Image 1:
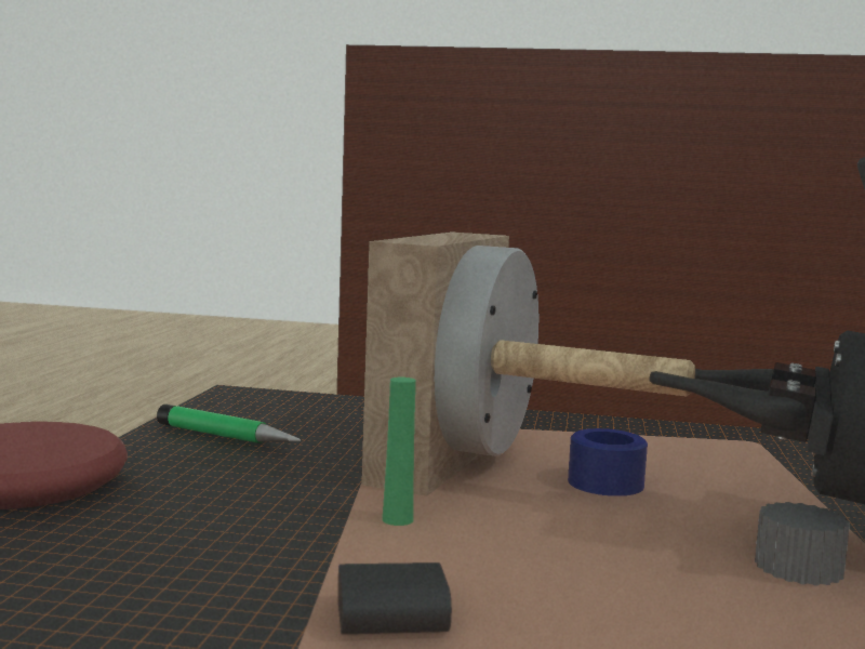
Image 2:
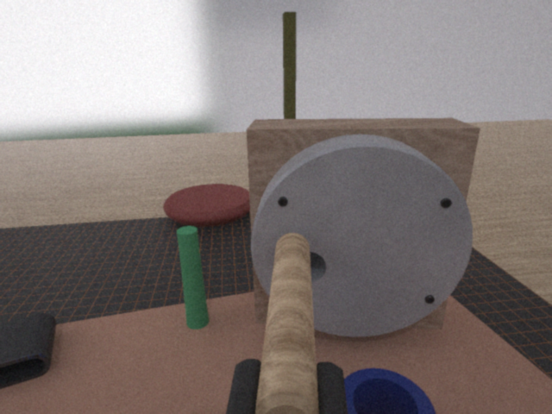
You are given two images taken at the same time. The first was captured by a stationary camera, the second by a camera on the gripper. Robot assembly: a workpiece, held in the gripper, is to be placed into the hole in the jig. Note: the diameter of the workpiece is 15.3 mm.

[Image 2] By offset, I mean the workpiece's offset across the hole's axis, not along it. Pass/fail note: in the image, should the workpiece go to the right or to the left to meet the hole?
To the right
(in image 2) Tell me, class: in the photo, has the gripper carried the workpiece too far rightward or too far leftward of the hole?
It has carried it too far leftward.
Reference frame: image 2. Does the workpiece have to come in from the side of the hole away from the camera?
No
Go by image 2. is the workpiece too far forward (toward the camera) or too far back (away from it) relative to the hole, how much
too far forward, 12 mm
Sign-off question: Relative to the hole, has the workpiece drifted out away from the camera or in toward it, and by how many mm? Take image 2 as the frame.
In toward the camera, 12 mm
